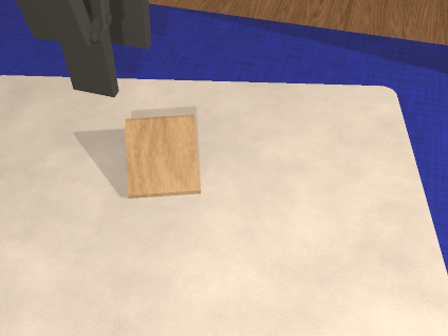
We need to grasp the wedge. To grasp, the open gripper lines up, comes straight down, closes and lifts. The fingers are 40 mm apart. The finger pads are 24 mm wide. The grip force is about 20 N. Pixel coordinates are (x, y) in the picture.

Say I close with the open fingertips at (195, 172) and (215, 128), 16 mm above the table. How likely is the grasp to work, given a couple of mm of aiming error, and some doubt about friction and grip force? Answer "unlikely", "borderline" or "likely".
unlikely
